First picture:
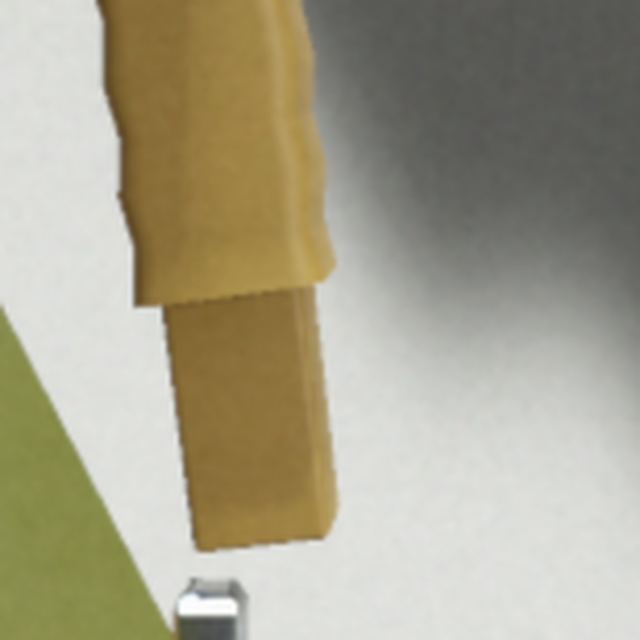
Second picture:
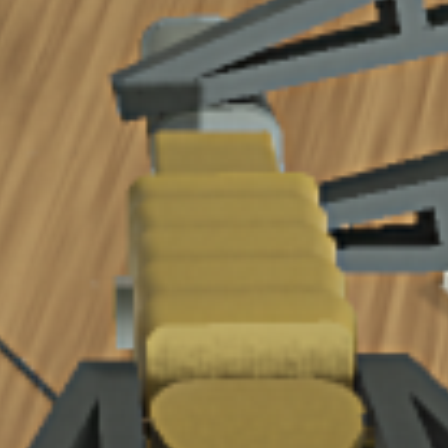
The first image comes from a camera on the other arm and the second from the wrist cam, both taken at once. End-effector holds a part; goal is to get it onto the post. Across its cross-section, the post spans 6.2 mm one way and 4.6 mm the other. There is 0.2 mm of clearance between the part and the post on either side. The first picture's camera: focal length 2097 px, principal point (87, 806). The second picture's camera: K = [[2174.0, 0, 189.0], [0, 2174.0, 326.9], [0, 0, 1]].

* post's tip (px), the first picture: (211, 585)
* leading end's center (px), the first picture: (268, 531)
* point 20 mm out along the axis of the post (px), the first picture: (213, 274)
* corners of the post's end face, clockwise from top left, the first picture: (190, 576), (239, 577), (234, 593), (182, 592)
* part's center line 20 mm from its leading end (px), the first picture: (230, 221)
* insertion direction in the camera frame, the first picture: [0.01, 0.95, 0.31]
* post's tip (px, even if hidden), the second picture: (229, 209)
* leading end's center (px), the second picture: (211, 177)
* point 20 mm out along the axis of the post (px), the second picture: (242, 261)
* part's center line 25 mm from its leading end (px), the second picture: (229, 284)
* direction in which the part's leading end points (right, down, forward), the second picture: [-0.05, -0.39, 0.92]
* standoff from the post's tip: 3 mm
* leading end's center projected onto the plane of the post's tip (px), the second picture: (209, 170)
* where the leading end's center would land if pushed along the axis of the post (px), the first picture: (268, 580)

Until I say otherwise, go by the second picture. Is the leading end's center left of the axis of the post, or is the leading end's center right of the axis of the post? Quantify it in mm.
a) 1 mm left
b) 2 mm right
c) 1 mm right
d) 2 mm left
d

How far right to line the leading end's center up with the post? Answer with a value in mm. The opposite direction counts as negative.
2

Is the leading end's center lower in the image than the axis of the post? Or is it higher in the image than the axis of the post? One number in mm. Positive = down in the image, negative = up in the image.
-4

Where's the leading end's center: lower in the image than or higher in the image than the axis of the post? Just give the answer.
higher

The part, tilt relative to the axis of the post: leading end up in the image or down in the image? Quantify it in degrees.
7.8° up

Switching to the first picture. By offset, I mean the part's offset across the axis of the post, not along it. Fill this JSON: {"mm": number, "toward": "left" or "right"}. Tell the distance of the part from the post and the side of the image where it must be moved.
{"mm": 4, "toward": "left"}

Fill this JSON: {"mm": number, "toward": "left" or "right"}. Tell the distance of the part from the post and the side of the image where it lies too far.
{"mm": 4, "toward": "right"}
